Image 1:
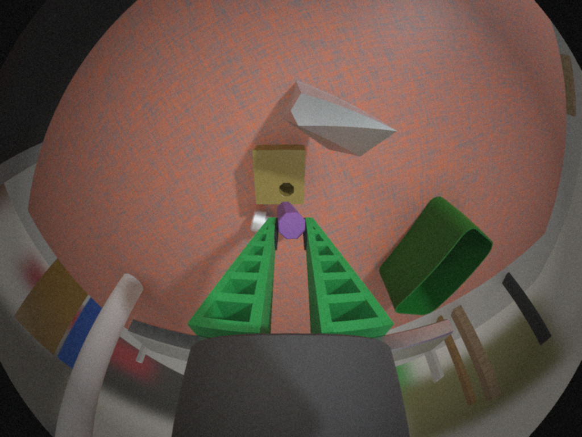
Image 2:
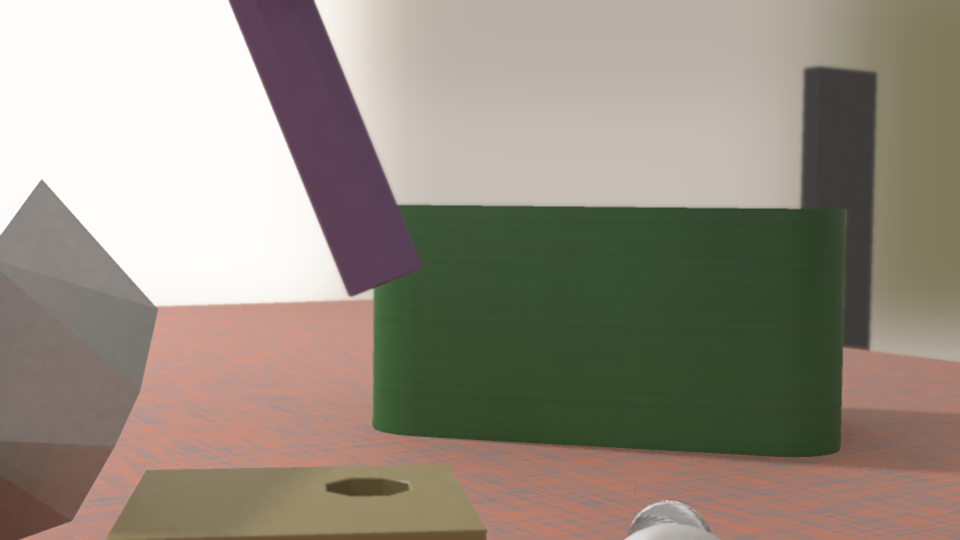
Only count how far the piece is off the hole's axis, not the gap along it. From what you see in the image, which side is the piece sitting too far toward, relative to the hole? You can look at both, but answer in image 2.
The right
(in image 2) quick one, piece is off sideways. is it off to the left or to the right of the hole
to the right
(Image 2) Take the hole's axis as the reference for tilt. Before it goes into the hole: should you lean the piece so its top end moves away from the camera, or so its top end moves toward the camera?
toward
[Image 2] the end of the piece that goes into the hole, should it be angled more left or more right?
left
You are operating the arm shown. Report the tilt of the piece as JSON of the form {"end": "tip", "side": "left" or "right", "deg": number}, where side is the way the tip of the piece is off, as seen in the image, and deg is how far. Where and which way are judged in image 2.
{"end": "tip", "side": "right", "deg": 22}
